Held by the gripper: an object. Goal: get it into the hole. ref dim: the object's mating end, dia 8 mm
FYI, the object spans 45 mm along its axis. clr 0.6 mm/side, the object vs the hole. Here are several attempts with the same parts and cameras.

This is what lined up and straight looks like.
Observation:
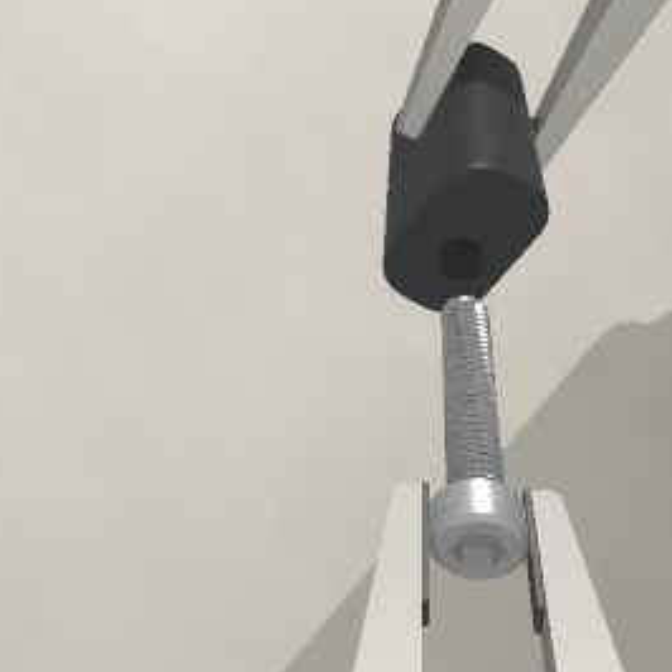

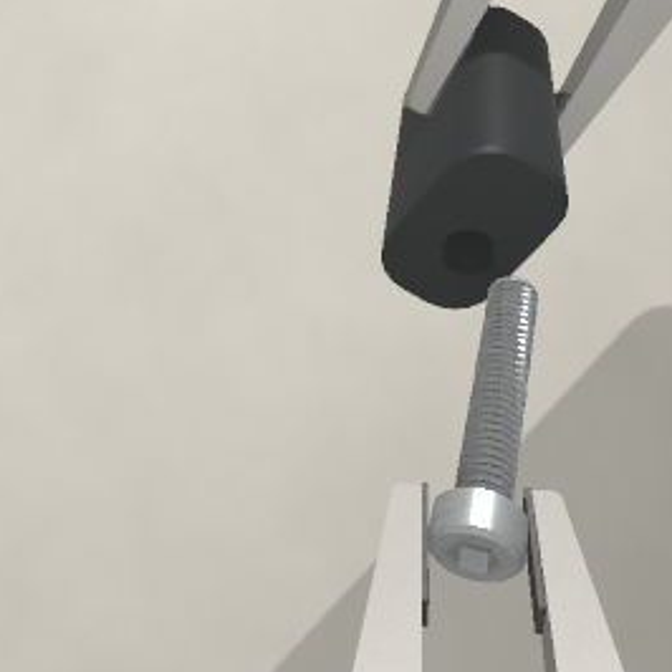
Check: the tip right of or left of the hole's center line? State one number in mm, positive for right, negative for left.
7
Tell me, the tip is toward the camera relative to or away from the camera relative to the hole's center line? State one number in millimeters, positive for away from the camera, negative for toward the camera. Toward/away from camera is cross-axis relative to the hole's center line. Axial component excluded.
7
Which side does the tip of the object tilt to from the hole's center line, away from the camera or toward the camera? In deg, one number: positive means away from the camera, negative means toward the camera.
-6
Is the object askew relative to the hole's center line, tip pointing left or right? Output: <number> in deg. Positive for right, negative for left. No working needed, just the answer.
8
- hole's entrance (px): (468, 252)
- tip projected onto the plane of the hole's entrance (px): (513, 285)
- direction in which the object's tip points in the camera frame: [0.26, -0.59, 0.77]
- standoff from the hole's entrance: 2 mm

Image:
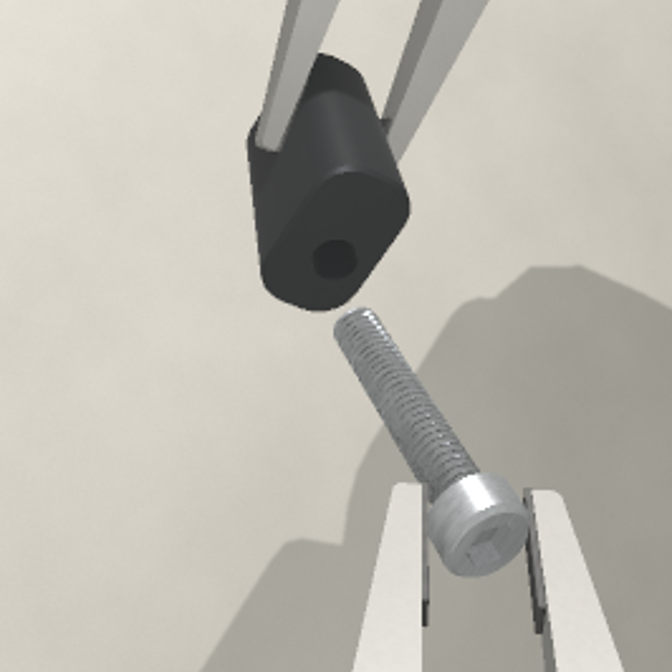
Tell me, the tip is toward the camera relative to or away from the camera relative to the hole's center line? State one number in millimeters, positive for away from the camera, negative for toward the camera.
-5
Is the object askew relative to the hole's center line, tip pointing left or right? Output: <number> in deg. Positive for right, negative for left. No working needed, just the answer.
-13
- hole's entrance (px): (334, 259)
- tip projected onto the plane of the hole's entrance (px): (333, 236)
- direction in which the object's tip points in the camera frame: [-0.36, -0.42, 0.83]
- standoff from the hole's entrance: 26 mm

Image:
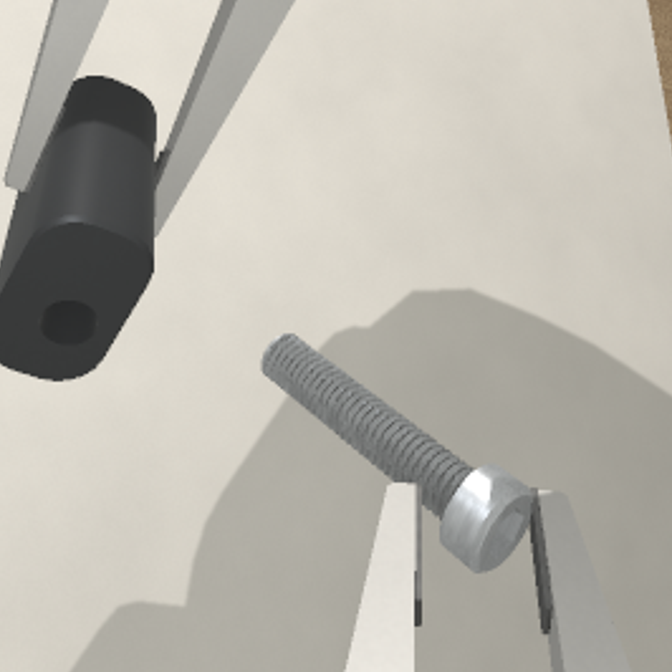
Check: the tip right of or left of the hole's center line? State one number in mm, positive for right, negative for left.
33
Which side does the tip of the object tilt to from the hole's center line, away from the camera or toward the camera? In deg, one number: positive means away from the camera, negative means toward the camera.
3
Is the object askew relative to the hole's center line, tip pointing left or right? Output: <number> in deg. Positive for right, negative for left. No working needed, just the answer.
-33
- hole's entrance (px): (69, 323)
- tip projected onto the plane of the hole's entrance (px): (272, 307)
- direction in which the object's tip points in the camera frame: [-0.67, -0.33, 0.66]
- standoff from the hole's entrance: 12 mm

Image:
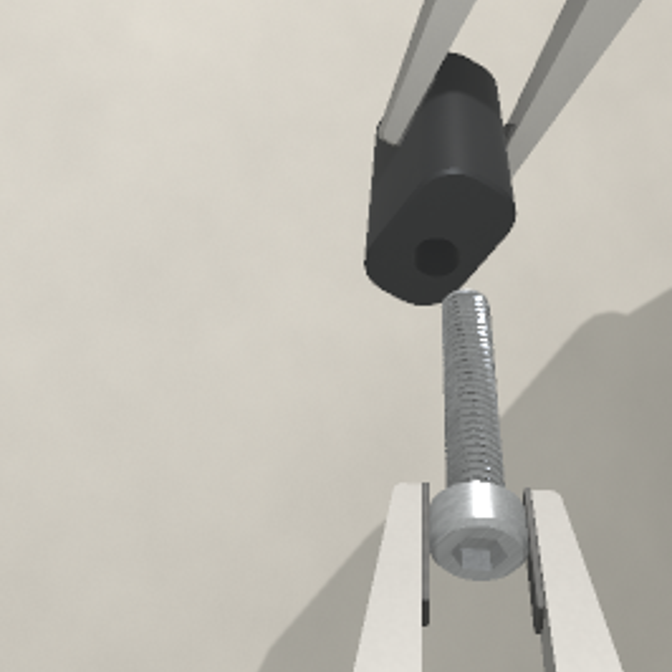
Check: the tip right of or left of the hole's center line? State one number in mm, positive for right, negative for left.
5
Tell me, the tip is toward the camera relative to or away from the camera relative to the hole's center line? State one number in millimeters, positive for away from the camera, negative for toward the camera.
-10
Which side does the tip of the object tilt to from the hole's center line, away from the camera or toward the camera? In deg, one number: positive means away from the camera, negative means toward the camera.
-2
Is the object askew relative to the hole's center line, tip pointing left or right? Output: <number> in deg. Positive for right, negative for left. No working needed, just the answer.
0
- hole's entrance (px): (436, 257)
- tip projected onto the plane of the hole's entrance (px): (460, 213)
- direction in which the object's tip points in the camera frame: [0.08, -0.51, 0.86]
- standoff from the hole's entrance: 27 mm

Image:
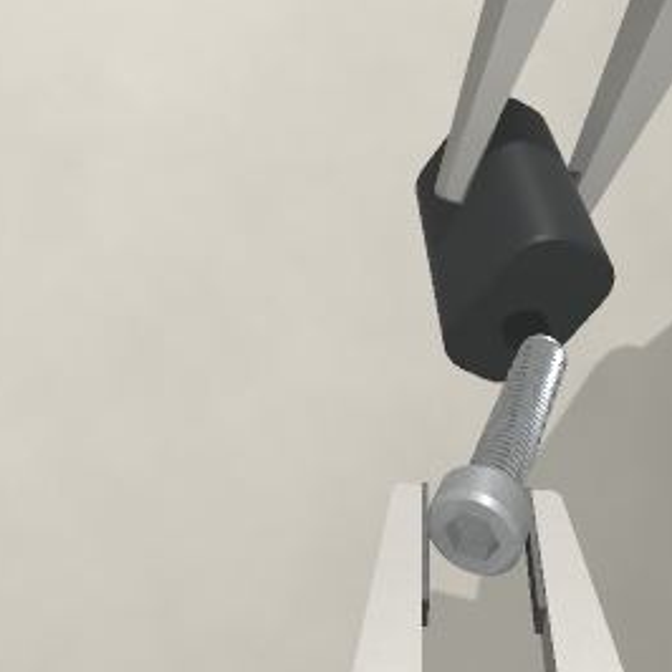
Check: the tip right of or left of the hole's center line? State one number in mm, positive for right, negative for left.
2
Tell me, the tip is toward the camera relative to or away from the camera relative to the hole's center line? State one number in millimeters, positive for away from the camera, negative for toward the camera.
-2
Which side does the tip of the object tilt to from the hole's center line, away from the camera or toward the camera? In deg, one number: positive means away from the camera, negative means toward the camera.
18
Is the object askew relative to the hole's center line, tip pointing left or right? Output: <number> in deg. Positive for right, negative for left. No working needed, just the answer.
20
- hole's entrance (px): (525, 331)
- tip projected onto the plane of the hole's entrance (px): (532, 319)
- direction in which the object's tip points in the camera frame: [0.39, -0.28, 0.88]
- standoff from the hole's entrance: 9 mm

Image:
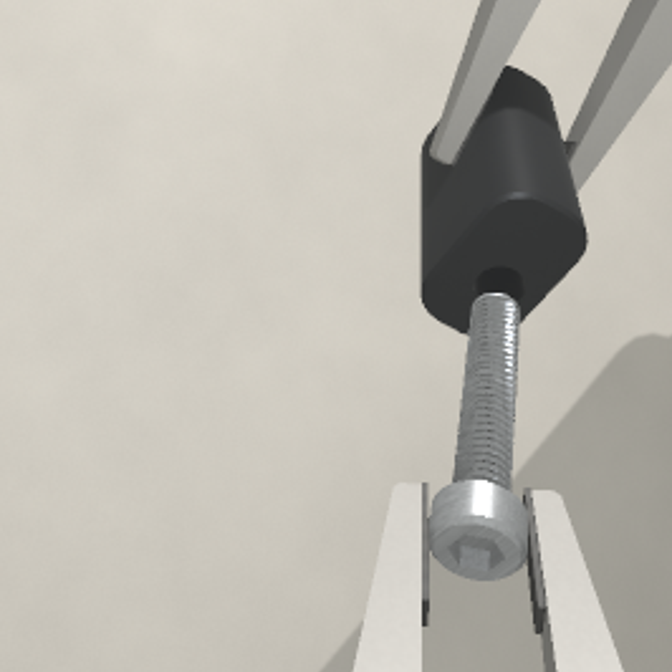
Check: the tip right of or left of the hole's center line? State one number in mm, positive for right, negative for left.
-1
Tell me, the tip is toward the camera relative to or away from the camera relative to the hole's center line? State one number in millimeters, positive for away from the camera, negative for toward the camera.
-7
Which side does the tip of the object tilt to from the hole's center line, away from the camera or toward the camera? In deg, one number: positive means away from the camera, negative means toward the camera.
-1
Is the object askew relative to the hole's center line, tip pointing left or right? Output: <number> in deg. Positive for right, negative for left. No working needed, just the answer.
7
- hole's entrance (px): (499, 287)
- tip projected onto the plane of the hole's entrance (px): (490, 256)
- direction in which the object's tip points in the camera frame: [0.20, -0.49, 0.85]
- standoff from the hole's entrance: 15 mm
